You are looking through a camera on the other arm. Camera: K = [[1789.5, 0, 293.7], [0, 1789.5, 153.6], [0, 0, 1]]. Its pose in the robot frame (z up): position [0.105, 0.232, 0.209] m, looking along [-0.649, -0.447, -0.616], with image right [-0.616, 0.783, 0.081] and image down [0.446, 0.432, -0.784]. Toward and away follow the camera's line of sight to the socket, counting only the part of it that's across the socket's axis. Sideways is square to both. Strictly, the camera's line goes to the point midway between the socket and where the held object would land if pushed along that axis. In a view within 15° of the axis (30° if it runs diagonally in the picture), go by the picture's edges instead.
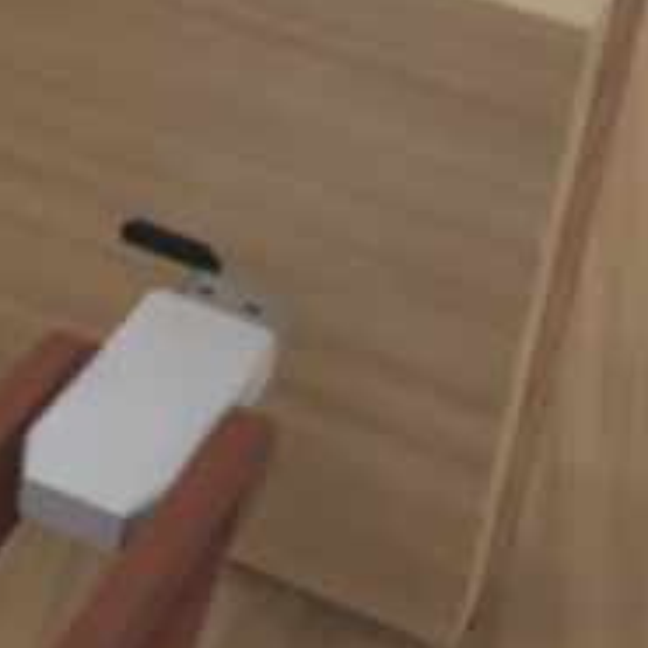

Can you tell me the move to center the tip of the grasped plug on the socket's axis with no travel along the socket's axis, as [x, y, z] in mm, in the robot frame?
[2.6, -11.1, 0.8]
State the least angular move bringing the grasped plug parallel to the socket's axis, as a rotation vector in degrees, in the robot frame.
[-2, 10, -4]
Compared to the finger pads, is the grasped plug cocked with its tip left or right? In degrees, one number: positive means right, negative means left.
-3
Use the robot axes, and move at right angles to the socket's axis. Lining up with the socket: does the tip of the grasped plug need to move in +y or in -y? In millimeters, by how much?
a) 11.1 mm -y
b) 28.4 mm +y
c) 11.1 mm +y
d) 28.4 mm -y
a
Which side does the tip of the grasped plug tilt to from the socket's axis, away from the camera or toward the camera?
Away
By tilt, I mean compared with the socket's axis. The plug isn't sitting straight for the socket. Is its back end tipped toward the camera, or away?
Toward
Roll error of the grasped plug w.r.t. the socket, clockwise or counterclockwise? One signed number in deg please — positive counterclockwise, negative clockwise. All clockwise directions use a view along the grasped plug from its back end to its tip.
-3
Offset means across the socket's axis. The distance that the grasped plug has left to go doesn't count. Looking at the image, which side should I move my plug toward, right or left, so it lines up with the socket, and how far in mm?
Left, 10.7 mm
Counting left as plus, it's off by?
-10.7 mm
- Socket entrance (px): [170, 245]
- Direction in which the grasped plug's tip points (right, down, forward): [0.34, -0.40, 0.85]
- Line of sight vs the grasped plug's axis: 36°
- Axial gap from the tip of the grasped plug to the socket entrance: 3.7 mm
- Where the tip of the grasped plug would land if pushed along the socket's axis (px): [252, 281]
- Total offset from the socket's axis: 11.4 mm
